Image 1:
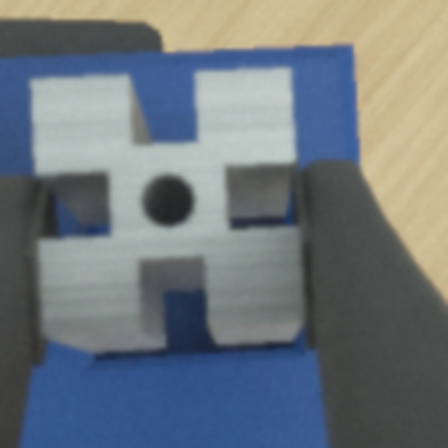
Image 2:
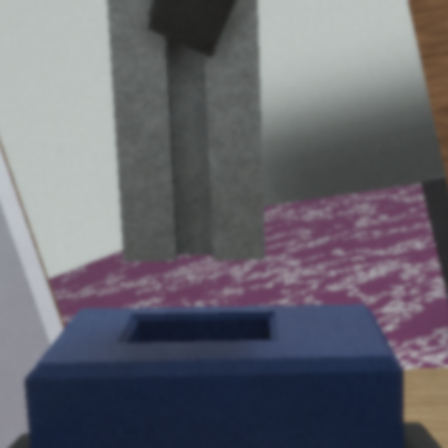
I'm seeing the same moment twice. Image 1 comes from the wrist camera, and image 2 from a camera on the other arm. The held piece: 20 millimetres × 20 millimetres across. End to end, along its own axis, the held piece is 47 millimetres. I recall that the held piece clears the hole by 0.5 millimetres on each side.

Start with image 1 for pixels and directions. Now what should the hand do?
It's lined up and straight, so slide it straight in.
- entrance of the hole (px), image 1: [189, 254]
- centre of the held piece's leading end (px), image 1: [186, 246]
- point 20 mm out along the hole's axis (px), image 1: [183, 239]
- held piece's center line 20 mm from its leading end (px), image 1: [179, 229]
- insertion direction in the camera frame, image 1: [-0.13, 0.08, 0.99]
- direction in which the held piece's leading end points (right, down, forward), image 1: [-0.13, 0.08, 0.99]
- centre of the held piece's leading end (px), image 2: [197, 251]
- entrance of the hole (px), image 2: [201, 326]
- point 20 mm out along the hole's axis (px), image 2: [195, 193]
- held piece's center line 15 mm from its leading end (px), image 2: [193, 149]
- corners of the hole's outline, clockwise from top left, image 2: [137, 314], [269, 312], [271, 338], [124, 341]
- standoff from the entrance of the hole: 11.4 mm
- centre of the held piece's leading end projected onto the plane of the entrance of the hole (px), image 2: [201, 326]
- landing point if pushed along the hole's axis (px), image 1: [189, 254]

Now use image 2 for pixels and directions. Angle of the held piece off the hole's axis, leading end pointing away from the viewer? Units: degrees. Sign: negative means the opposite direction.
0
